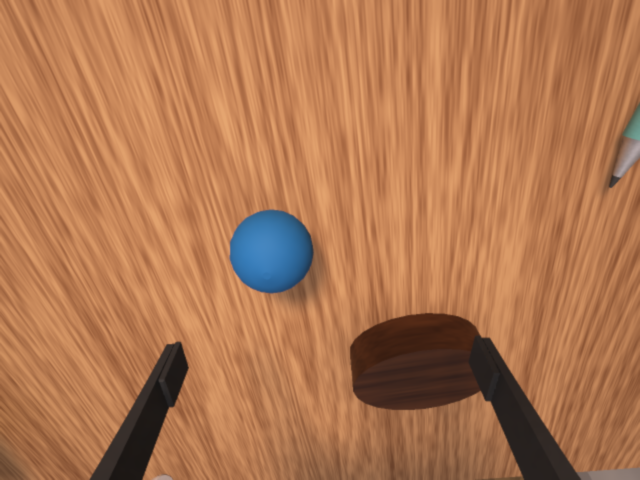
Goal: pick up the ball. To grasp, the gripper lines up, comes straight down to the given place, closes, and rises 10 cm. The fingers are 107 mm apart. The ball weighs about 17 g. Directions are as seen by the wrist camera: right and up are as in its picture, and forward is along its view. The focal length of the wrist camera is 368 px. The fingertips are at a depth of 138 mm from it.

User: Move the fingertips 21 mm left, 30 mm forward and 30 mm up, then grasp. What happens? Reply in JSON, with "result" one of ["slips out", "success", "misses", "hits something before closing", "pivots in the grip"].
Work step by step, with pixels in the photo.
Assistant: Open fingertips: (163, 269) and (397, 263)
Their height above the table: 22 mm
Way in: clear.
The fingers overlap it by 15 mm from their tips.
Width at the pads: 36 mm
Once gripped, the pads press on it about 10° from head-on.
Weight: about 17 g
Center of mass: (272, 251), 6 mm horizontally from the middle of where it's gripped
The pads can hold that.
Answer: {"result": "success"}

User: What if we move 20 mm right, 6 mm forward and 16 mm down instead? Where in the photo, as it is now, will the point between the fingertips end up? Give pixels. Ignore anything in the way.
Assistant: (379, 388)

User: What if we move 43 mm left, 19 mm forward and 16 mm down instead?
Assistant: (226, 375)
